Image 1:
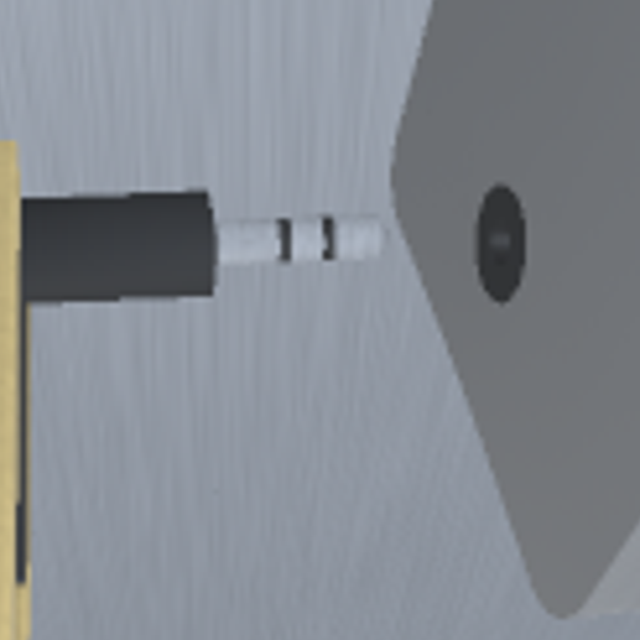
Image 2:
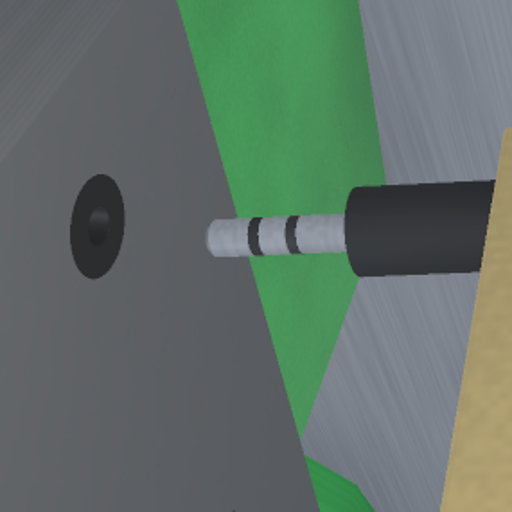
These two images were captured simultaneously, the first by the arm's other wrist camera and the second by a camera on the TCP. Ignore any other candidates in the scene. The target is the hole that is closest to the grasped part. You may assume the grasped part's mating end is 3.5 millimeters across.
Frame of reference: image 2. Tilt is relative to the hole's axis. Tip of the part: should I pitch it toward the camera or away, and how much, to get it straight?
Toward, 2°
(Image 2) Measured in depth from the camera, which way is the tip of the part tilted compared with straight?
Away from the camera
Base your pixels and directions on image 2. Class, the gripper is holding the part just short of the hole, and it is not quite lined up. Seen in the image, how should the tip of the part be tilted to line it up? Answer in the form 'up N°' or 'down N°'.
up 7°
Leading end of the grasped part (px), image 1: x=383, y=235
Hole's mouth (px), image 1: x=500, y=243
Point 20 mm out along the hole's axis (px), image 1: x=268, y=242
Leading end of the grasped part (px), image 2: x=211, y=238
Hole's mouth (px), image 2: x=98, y=226
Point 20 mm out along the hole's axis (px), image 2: x=310, y=244
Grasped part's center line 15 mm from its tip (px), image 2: x=369, y=231
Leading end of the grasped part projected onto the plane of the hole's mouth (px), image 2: x=101, y=229
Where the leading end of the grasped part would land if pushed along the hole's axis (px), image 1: x=501, y=236
